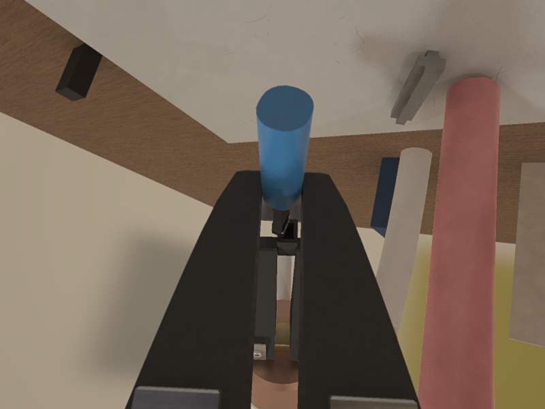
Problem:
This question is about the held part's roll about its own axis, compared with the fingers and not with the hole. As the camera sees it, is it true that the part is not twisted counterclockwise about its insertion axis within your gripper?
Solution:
Yes

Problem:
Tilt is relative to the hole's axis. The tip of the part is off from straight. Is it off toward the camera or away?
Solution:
toward

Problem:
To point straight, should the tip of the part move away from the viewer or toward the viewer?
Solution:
away

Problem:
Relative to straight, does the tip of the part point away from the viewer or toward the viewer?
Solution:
toward

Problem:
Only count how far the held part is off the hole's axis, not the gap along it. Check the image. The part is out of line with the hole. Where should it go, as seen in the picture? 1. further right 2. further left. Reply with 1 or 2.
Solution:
1

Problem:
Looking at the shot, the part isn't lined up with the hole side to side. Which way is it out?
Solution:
Left

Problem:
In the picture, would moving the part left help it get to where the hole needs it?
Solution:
No

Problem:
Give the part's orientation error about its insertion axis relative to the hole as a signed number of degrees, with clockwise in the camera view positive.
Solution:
21°
